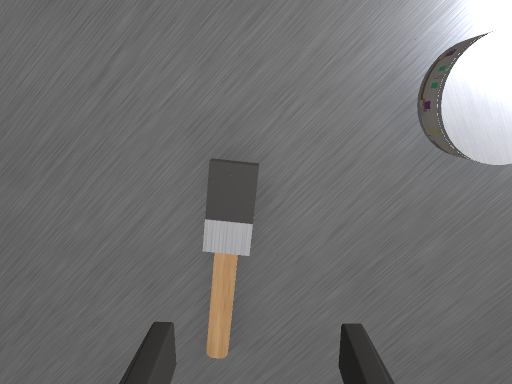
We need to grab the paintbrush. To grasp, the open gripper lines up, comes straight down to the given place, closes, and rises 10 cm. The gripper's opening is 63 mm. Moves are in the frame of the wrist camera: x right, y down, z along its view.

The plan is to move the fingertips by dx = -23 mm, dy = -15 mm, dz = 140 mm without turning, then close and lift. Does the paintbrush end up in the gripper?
Yes.

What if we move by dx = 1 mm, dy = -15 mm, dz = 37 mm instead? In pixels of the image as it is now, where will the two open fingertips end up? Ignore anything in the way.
(194, 280) and (323, 281)

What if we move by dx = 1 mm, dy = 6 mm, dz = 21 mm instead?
(188, 337) and (330, 339)
